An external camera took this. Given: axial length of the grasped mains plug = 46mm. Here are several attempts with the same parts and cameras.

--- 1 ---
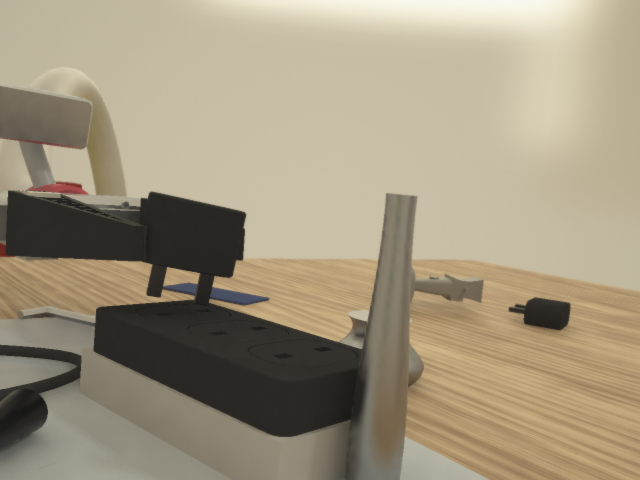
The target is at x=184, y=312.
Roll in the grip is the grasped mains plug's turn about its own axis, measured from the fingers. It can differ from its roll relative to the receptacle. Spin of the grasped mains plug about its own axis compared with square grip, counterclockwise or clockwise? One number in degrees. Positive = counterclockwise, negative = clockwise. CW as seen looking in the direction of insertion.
-22
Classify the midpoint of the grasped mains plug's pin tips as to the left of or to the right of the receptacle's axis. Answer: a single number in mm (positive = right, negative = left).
-3.7

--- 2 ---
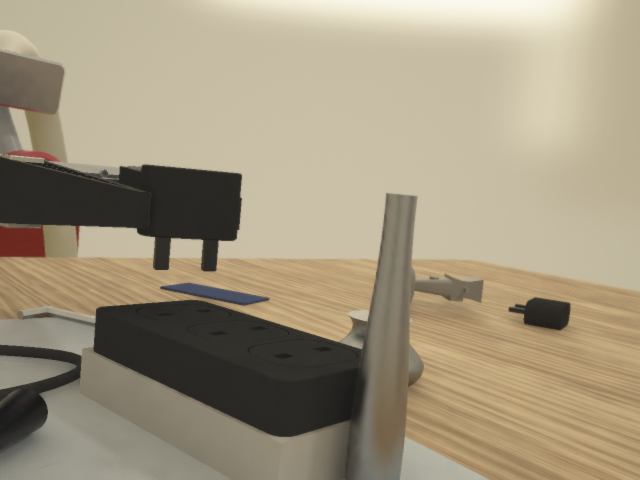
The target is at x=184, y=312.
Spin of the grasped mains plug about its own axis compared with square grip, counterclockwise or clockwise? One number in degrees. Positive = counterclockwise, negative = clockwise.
-22
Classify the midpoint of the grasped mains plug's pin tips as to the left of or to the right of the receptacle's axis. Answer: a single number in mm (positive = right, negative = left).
-1.3

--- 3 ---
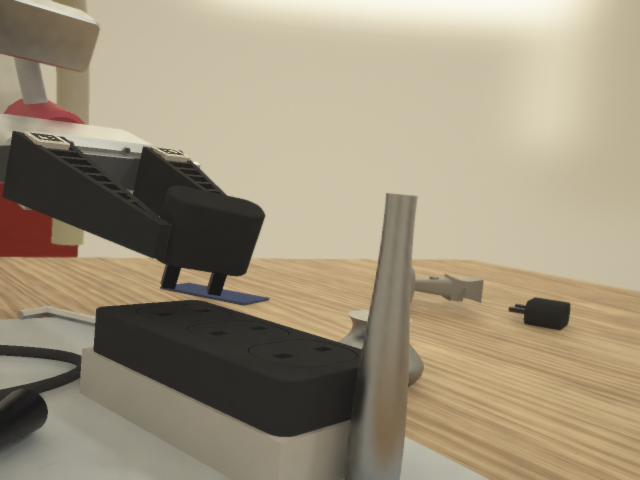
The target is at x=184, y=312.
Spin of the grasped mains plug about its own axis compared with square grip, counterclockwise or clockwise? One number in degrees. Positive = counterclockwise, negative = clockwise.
-24
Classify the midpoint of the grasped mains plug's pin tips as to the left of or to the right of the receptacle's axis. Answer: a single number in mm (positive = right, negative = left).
2.0

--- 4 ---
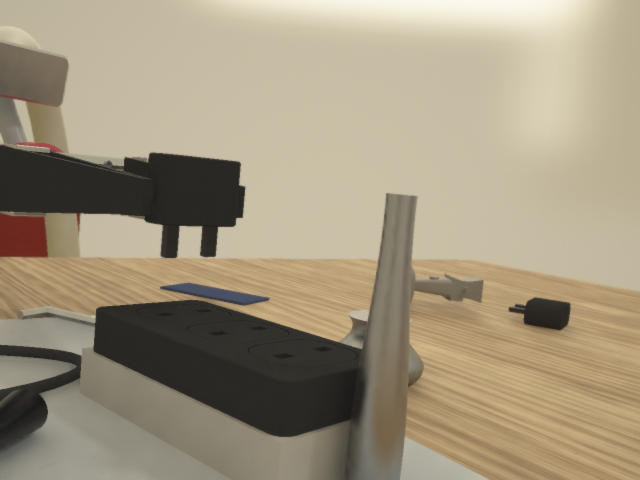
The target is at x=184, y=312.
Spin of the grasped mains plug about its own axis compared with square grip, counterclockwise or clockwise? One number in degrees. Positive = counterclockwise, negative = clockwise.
0
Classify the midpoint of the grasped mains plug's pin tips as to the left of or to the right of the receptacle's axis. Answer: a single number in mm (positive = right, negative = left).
0.0

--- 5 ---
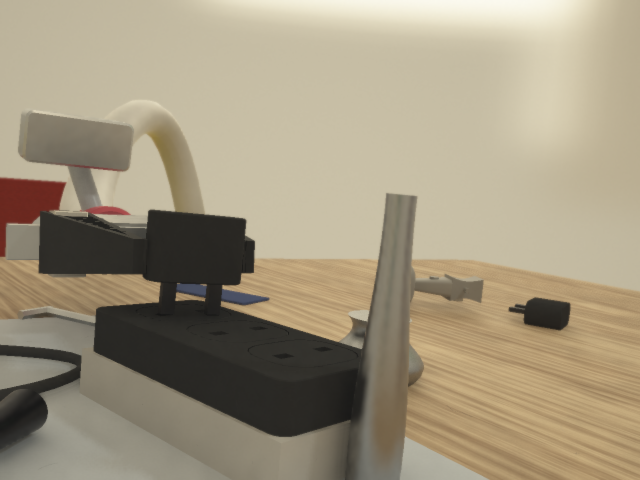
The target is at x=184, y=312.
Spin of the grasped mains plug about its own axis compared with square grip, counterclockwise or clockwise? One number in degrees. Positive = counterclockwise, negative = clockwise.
0
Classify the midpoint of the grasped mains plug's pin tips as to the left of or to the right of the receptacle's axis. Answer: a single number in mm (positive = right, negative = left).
2.2

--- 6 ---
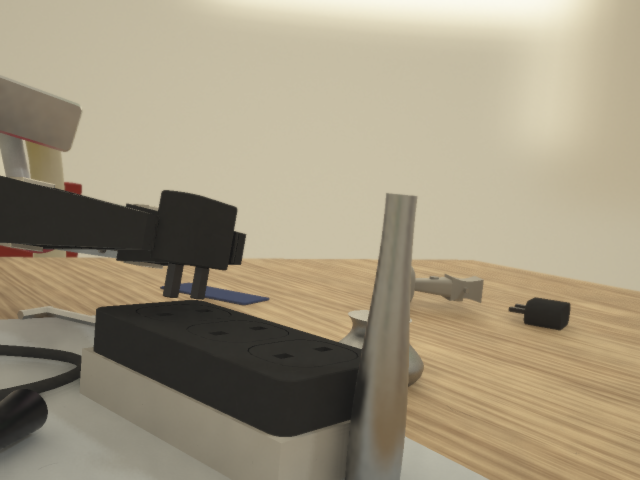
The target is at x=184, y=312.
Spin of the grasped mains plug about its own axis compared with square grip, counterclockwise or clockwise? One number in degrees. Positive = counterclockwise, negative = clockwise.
20
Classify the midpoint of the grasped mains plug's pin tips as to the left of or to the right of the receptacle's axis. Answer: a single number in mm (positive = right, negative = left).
-0.7

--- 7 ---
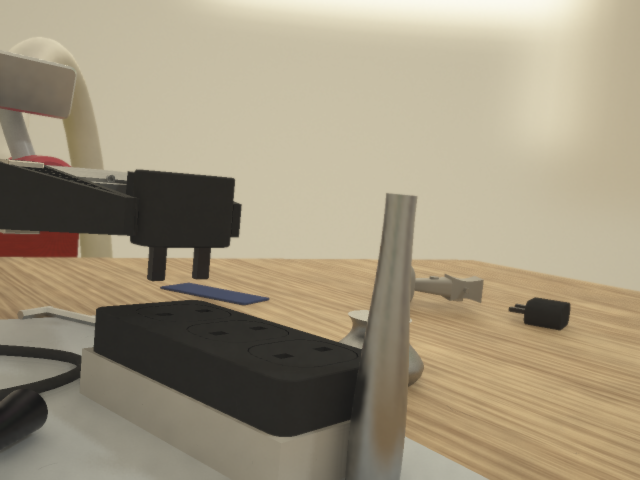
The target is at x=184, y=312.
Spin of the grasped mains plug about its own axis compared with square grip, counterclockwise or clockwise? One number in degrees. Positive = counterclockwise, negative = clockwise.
0
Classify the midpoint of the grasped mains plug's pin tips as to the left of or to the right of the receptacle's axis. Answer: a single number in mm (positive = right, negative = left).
-3.7

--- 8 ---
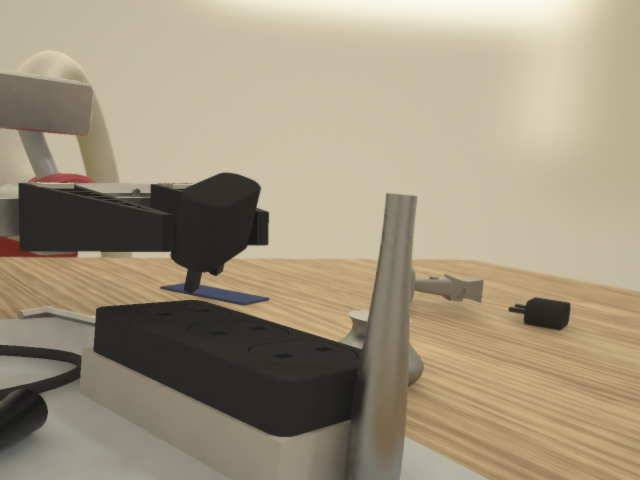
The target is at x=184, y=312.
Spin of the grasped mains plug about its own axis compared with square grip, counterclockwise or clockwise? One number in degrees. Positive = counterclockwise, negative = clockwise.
30
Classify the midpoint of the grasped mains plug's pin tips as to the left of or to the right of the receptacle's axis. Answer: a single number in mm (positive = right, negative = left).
7.6
